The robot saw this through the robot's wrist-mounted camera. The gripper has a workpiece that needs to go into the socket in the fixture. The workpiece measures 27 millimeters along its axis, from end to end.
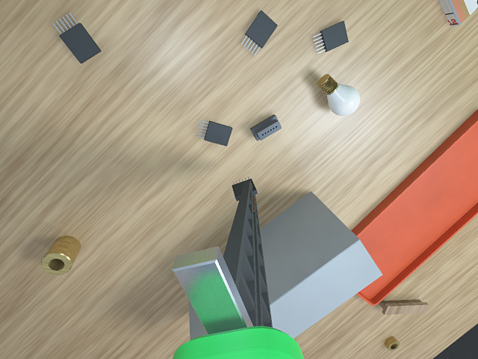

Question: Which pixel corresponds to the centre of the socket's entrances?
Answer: (269, 130)
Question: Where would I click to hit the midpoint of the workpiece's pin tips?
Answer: (240, 179)
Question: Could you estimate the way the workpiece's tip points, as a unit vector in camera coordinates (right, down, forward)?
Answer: [-0.17, -0.40, 0.90]
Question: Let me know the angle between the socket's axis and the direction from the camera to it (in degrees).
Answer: 22°
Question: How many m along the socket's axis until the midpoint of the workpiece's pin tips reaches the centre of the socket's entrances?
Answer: 0.0105 m
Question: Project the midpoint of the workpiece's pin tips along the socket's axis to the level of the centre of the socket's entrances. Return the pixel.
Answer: (238, 174)
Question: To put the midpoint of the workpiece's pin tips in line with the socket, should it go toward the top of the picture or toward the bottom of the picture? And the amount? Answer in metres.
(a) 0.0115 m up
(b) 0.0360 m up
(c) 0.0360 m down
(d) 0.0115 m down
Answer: b
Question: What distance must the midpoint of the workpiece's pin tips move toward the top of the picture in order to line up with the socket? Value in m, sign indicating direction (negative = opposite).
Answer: 0.0360
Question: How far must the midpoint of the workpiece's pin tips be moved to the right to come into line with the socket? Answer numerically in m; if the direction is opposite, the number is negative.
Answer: 0.0263
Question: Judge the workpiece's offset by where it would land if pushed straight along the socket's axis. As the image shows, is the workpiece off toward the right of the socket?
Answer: No
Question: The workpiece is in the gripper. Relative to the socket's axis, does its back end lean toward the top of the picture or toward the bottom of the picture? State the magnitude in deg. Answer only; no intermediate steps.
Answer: Down, 3°
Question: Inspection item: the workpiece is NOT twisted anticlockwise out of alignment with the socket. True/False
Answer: True
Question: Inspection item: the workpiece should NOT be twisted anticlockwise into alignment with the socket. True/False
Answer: False
